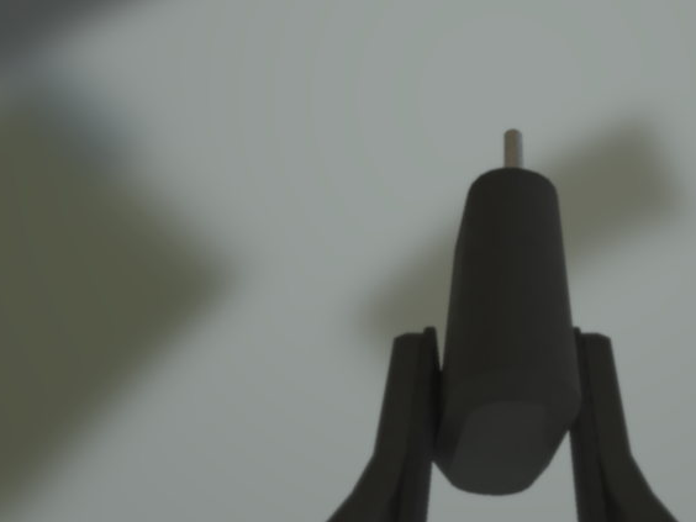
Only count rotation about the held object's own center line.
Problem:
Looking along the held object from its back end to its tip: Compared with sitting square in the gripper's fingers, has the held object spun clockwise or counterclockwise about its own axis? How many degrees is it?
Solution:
clockwise, 12°
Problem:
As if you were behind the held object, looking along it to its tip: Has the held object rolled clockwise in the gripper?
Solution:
yes
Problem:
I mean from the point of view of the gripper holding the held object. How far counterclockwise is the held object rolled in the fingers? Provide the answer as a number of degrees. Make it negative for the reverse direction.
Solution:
-12
